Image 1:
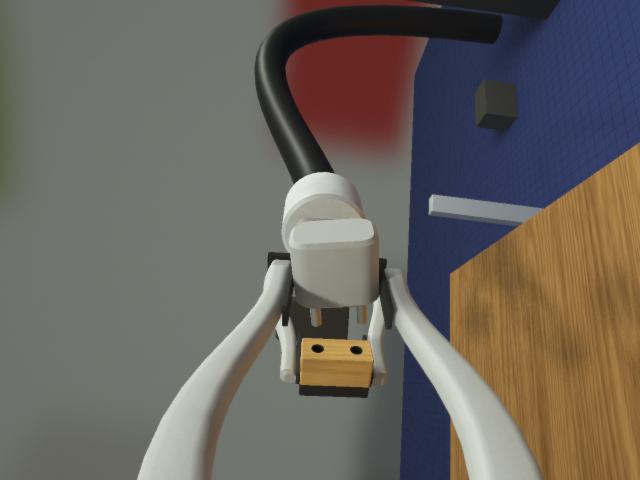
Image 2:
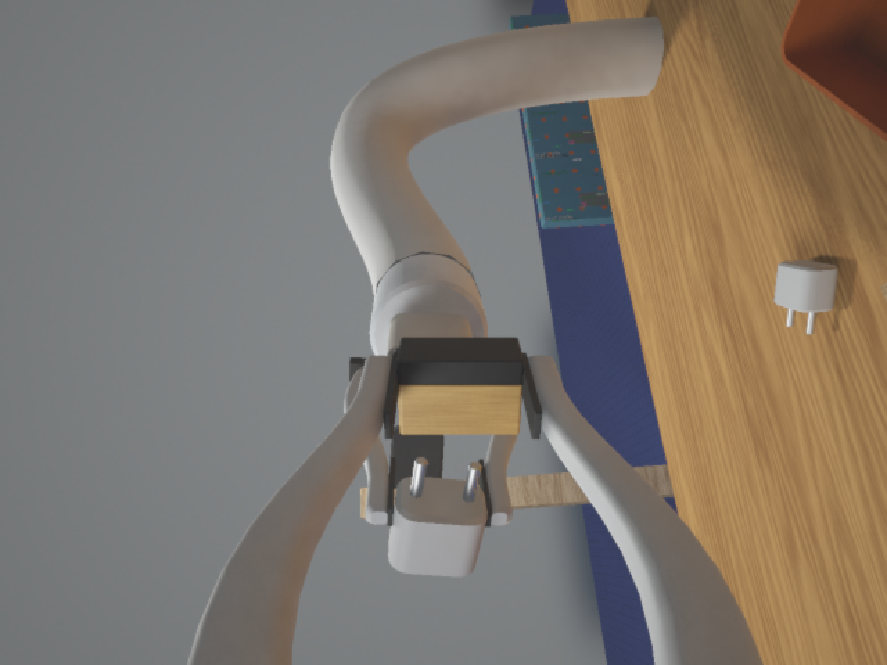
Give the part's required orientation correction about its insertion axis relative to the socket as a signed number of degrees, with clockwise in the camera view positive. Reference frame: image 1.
-2.8°

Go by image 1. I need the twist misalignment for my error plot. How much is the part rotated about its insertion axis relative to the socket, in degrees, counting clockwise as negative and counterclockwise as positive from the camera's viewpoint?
-2.8°

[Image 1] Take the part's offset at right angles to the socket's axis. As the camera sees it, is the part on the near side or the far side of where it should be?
the near side

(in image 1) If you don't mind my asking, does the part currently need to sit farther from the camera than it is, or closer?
farther

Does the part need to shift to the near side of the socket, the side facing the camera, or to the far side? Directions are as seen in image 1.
far

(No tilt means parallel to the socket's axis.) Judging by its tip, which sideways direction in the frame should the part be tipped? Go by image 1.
Left
